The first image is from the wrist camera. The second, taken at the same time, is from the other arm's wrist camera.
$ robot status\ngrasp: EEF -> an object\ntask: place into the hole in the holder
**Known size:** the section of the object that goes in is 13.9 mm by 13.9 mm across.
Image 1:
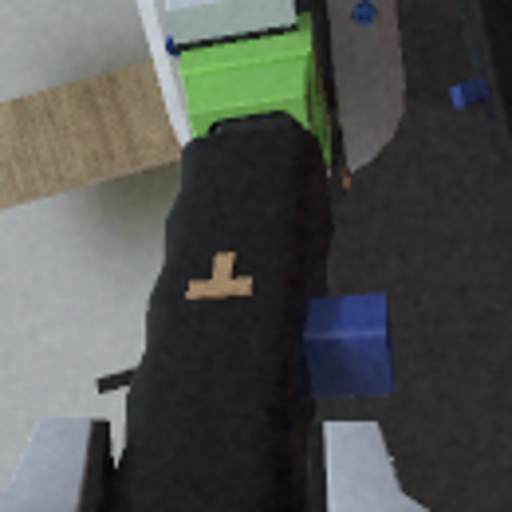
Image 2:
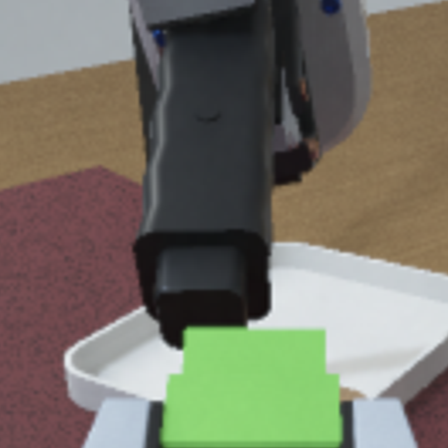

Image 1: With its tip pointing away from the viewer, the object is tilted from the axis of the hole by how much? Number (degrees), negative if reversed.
-1
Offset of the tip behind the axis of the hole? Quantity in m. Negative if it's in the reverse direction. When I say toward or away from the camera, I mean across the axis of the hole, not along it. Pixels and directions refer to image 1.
-0.010
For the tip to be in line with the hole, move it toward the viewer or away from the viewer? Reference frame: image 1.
Away
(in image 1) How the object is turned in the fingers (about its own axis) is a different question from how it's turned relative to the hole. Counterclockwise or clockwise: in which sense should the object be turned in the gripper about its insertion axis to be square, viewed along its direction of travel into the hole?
Clockwise
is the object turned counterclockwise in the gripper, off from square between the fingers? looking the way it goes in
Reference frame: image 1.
yes
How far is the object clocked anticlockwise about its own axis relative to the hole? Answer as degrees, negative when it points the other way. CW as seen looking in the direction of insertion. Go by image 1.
-2
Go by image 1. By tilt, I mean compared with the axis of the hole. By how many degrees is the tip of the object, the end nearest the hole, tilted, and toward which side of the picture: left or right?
4° to the right
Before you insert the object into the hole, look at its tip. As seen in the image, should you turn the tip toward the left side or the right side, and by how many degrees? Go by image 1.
The left side, 4 degrees
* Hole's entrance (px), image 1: [257, 154]
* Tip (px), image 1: [264, 157]
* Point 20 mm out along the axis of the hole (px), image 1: [255, 227]
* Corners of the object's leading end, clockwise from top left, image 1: [213, 123], [301, 115], [313, 190], [229, 197]
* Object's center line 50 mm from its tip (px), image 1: [230, 389]
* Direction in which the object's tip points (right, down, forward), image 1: [0.08, -0.75, 0.66]
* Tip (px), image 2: [201, 320]
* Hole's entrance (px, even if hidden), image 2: [257, 375]
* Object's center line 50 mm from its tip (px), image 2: [215, 128]
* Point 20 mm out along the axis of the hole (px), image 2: [260, 288]
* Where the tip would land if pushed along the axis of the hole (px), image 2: [195, 390]
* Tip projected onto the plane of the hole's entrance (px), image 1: [265, 101]
